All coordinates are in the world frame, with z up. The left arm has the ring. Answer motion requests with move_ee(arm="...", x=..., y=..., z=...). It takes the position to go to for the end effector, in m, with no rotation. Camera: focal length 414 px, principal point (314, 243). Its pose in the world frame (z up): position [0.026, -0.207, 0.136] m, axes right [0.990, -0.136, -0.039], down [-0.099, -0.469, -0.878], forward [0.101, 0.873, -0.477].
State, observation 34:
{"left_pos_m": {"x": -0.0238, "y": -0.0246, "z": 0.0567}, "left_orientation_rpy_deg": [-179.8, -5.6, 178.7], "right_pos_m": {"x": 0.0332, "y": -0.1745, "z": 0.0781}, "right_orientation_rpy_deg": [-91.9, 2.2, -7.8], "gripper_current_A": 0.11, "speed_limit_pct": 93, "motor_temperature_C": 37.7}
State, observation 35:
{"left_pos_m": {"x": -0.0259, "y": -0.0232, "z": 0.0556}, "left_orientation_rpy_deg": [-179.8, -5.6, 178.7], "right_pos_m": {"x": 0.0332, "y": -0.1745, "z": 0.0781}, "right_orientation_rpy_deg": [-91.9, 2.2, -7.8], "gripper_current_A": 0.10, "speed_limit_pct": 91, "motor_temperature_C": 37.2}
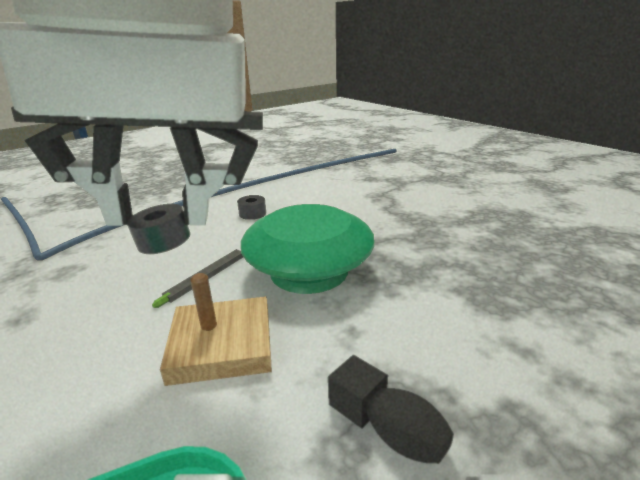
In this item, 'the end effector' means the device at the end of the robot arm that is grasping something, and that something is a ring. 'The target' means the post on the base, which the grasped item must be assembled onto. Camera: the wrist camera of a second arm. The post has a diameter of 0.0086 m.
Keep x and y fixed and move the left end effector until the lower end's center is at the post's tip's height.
move_ee(arm="left", x=-0.0259, y=-0.0232, z=0.0352)

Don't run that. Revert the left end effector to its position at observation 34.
move_ee(arm="left", x=-0.0238, y=-0.0246, z=0.0567)

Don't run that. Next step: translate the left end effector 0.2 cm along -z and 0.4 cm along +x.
move_ee(arm="left", x=-0.0219, y=-0.0232, z=0.0536)
